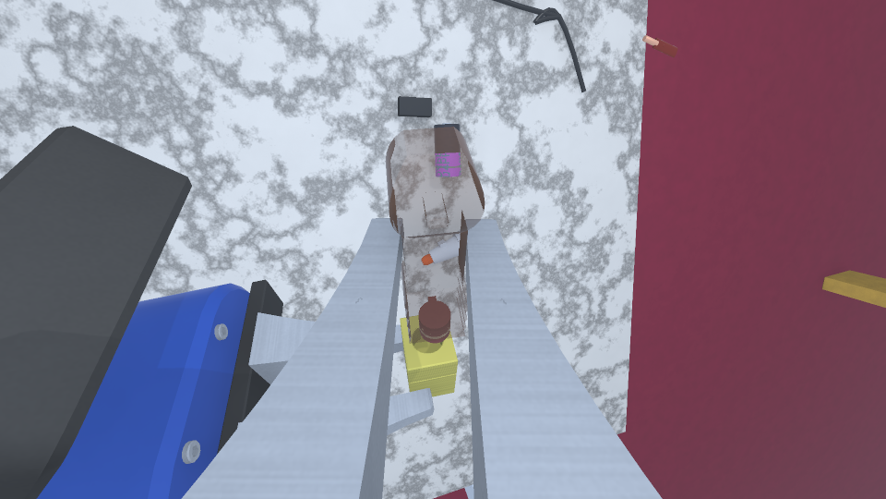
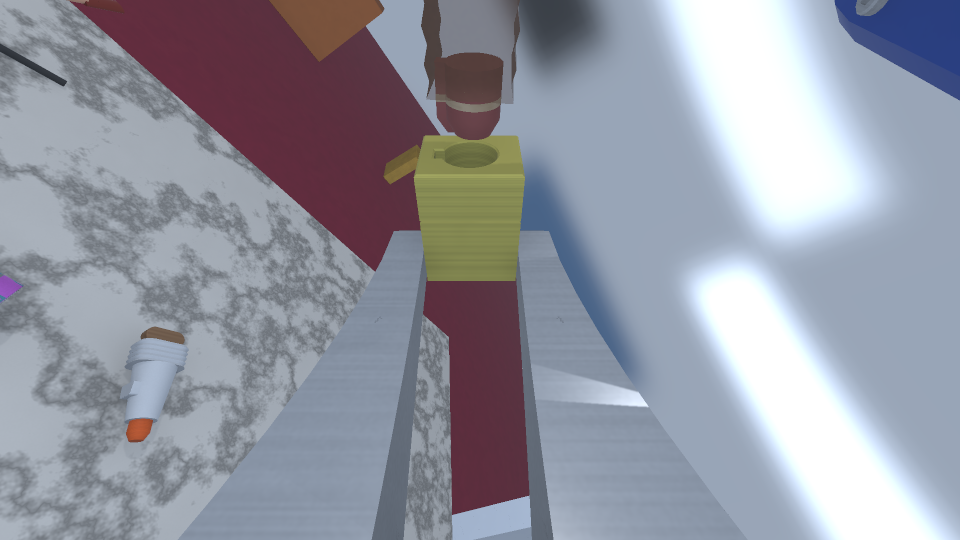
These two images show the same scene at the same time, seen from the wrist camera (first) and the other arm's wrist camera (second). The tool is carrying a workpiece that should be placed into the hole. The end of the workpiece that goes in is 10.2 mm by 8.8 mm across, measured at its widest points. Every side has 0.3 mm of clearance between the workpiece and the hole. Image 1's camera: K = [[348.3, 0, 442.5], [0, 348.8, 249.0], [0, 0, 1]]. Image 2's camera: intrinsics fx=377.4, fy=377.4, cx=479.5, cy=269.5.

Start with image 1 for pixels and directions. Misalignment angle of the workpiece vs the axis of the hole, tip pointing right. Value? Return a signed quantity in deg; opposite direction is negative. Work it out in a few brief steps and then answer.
Tip at [434, 333]
50 mm back along its center line: [432, 204]
If it were straight, that would be at [436, 198]
The difference has a component of 4.4 px left
At about 5.31 px/mm, that's 4.4 / 5.31 = 0.8 mm
Its back end leans asin(0.8 / 50) = 1° that way, so its tip points right
Answer: +1
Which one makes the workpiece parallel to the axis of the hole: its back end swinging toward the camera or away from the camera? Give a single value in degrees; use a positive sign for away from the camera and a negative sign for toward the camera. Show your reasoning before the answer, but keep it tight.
If it were straight, the workpiece would be seen about 30° from end-on
It's seen about 28° from end-on
Its back end leans 30 - 28 = 2° toward the camera, so its tip points away from the camera
Answer: +2
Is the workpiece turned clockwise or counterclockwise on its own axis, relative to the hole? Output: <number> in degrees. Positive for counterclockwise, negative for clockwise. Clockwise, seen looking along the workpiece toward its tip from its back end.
-3
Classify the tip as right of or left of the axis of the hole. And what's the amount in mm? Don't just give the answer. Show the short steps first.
Tip at [434, 333], hole at [427, 338]
Gap along the axis ≈ 2.9 mm
Pushed straight in, it lands at [434, 338]
Its miss has a component of 7.3 px right
Scale that way ≈ 3.33 px/mm
Offset = 7.3 / 3.33 = 2.2 mm
Answer: right, 2.2 mm
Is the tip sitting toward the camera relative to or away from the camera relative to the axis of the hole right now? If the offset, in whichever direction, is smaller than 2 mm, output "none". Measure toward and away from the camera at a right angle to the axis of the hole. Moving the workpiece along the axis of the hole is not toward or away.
none
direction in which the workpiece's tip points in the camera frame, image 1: [-0.01, 0.66, 0.75]
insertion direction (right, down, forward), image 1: [-0.02, 0.69, 0.73]
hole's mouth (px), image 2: [470, 153]
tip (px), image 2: [472, 131]
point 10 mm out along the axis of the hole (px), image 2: [468, 91]
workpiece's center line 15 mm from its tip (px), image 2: [474, 28]
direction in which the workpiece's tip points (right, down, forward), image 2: [-0.03, 0.70, 0.71]
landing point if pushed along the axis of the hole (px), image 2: [473, 147]
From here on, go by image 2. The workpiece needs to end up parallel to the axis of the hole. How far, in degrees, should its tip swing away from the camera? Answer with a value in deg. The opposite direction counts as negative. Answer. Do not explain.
-1
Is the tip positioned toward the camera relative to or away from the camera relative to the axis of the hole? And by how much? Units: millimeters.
away, 2.1 mm
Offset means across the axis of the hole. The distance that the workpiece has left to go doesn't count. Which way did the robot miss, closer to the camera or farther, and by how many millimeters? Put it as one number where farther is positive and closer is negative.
+2.1 mm
